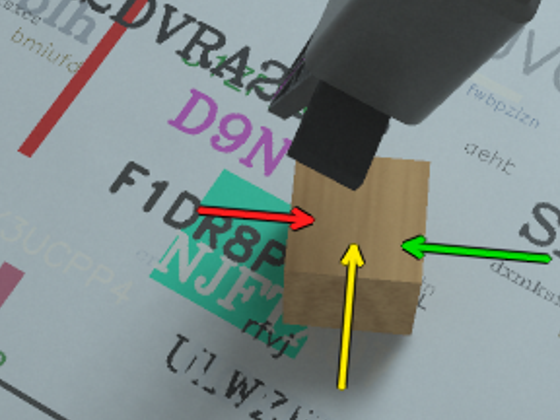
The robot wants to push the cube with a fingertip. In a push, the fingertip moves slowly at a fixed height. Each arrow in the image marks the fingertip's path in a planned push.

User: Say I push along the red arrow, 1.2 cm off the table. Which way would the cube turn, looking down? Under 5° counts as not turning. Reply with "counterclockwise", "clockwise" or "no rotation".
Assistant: clockwise
